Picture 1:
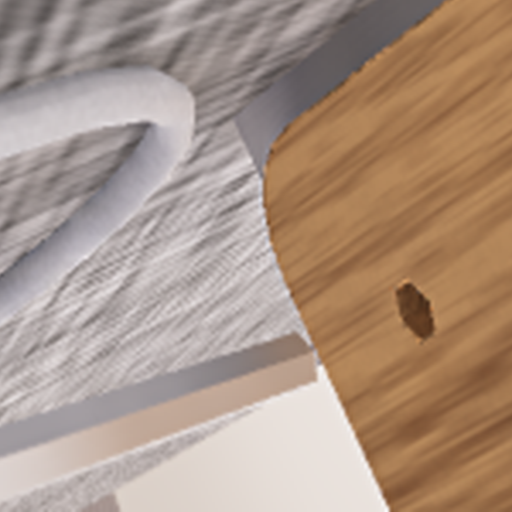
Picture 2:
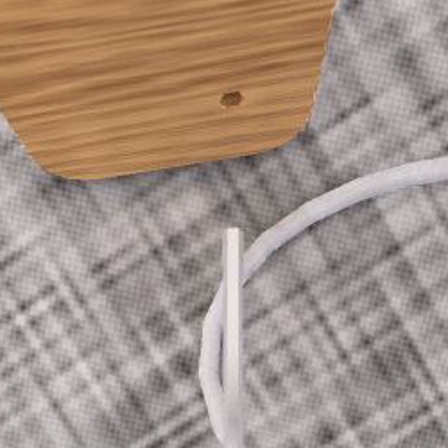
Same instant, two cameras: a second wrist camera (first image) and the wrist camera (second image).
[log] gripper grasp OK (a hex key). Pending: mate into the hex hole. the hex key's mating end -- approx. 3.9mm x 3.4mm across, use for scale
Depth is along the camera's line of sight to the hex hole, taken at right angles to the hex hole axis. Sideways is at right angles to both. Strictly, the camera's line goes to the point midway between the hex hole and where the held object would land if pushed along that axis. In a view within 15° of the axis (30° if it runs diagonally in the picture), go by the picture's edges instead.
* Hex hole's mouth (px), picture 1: [413, 310]
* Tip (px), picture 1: [301, 359]
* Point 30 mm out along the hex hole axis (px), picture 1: [228, 410]
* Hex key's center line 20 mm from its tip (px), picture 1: [169, 405]
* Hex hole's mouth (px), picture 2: [231, 100]
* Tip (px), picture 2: [232, 230]
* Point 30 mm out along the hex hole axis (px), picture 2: [255, 271]
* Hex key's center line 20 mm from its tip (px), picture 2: [232, 342]
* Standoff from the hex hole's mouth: 21.9 mm
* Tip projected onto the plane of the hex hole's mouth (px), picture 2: [215, 105]
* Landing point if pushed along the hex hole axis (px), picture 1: [429, 292]

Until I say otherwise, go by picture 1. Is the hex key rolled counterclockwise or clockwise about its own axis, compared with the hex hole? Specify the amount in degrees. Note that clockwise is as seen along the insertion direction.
0°

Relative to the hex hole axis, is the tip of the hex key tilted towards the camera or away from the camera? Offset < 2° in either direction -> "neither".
Away

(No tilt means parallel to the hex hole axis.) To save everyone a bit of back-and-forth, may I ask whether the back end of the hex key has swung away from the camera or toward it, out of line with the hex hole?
Toward

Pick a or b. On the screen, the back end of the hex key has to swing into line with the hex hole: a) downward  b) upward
a

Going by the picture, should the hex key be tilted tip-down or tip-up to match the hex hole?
tip-up

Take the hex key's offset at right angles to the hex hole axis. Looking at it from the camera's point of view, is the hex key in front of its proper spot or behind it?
front
